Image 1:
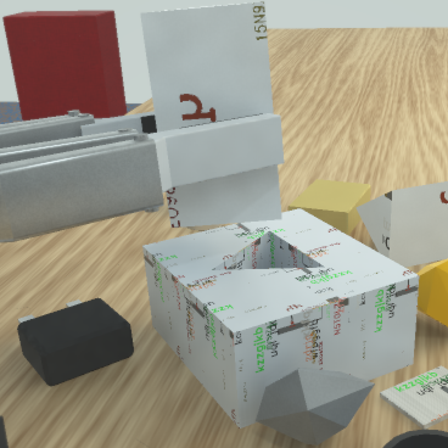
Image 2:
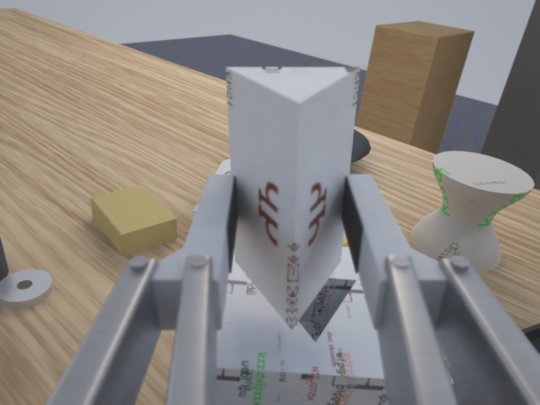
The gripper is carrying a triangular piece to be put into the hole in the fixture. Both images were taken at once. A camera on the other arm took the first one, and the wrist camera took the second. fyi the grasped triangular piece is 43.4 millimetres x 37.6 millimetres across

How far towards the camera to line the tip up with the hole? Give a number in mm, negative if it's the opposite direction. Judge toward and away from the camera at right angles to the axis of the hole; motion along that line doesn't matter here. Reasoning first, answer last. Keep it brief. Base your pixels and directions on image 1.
Image 1: tip at (228, 214), hole at (268, 255)
Image 2: tip at (289, 281), hole at (310, 295)
Let g be the gap along the axis, d the offset away from image 1's camera, and s the offset to the right in image 1
s ≈ -15.5 mm
In image 1 it looks 17.0 mm out along the axis: 0.91 g + 0.41 d + 0.01 s = 17.0
In image 2 it looks -8.9 mm across the axis (right is positive): -0.97 d + 0.26 s = -8.9
Solving: g = 16.6 mm, d = 5.0 mm
Answer: +5.0
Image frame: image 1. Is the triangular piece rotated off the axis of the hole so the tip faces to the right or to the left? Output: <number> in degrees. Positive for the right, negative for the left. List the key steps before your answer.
Tip at (228, 214)
50 mm back along its center line: (214, 87)
If it were straight, that would be at (220, 88)
The difference has a component of 6.3 px to the left
At about 2.67 px/mm, that's 6.3 / 2.67 = 2.4 mm
Its top leans asin(2.4 / 50) = 3° that way, so its tip points to the right
Answer: +3
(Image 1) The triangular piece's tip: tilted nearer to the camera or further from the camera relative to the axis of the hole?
Nearer
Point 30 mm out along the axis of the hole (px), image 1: (266, 185)
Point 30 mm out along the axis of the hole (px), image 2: (320, 237)
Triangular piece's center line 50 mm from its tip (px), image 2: (292, 163)
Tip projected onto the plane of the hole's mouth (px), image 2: (284, 313)
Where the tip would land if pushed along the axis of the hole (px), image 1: (231, 251)
